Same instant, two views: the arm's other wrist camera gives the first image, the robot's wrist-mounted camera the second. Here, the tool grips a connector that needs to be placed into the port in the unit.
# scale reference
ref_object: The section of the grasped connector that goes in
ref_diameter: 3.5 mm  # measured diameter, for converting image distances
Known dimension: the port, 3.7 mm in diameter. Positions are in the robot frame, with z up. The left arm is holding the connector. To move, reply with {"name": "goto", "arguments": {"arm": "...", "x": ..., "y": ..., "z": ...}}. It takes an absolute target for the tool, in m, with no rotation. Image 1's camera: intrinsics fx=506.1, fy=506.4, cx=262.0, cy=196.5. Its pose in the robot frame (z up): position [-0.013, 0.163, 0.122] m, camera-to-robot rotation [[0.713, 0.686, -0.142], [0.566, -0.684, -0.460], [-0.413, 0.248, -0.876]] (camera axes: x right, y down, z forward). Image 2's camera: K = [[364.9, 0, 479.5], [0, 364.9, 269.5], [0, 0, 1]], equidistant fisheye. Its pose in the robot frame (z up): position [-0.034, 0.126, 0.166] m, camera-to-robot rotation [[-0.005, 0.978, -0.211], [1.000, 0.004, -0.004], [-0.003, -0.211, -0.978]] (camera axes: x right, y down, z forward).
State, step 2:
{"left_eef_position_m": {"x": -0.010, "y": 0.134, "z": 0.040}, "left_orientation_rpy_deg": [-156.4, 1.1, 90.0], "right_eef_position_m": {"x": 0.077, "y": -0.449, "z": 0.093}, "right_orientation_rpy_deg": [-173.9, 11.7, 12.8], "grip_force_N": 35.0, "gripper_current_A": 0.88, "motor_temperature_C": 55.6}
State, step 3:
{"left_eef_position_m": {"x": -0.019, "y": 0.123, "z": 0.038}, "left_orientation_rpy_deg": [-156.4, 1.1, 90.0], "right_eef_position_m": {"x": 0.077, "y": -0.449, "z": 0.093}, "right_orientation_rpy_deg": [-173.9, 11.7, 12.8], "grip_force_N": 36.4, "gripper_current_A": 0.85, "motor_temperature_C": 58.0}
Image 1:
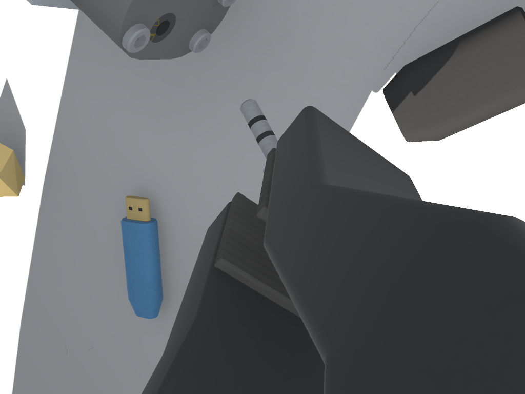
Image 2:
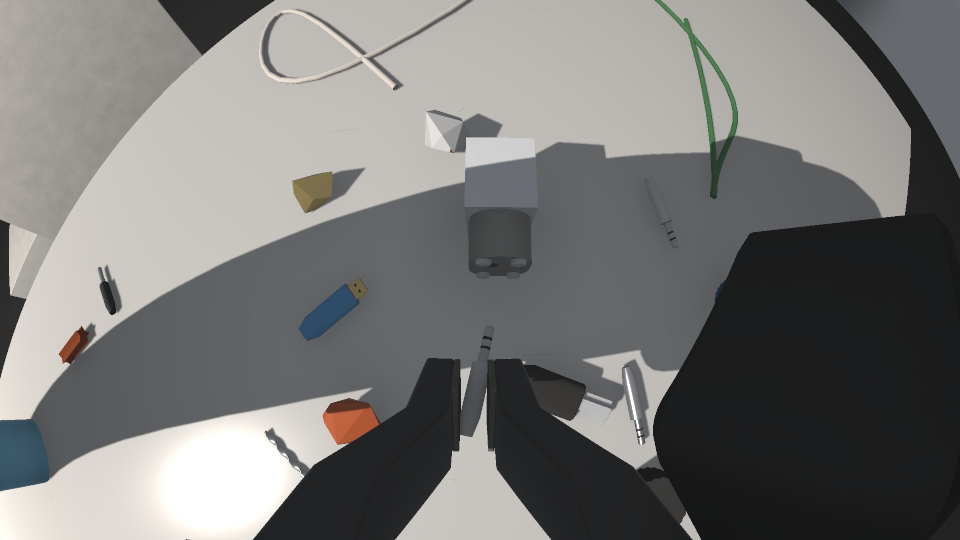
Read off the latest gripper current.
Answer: 0.85 A
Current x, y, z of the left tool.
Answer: {"x": -0.019, "y": 0.123, "z": 0.038}
